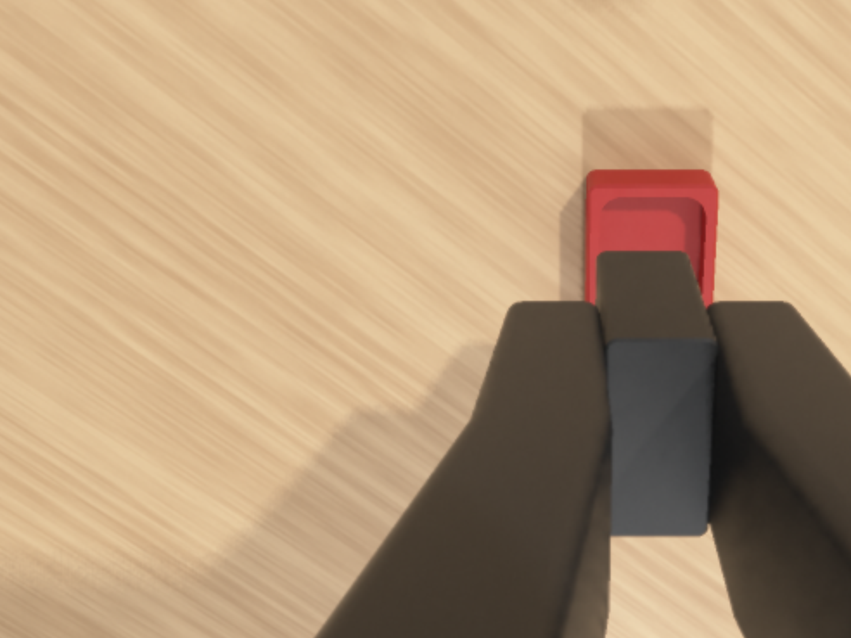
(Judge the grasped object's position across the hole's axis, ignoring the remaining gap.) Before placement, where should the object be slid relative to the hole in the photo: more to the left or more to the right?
It should be slid more to the right.
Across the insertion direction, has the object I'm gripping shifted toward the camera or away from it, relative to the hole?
It has shifted toward the camera.
